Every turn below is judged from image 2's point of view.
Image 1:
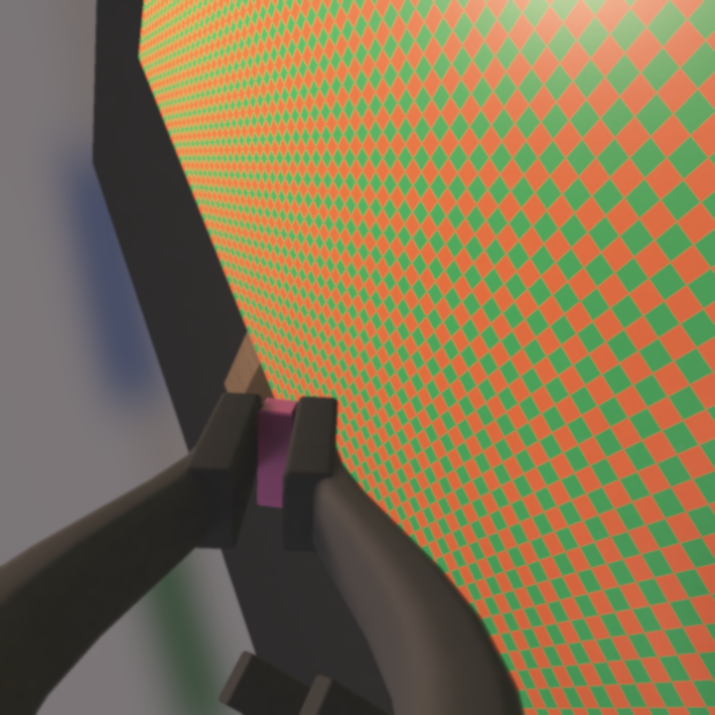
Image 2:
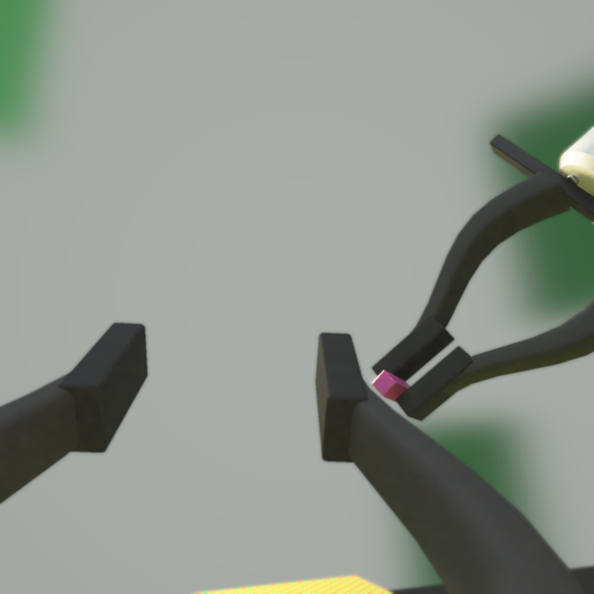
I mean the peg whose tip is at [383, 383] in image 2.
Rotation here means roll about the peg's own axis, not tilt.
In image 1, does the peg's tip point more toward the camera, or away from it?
Away

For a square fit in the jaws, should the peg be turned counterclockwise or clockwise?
Clockwise
